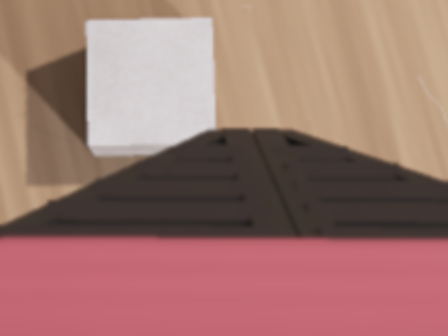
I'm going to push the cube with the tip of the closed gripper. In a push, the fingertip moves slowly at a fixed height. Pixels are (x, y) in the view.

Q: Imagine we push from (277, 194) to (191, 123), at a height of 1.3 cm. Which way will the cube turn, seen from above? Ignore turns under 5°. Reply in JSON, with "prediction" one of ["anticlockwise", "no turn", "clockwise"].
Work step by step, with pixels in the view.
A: In the view, it goes mostly left.
The center of mass is at (150, 90).
The push's line passes through the center of mass.
Pushing left, through the center of mass, slides it with almost no turn.
Answer: {"prediction": "no turn"}
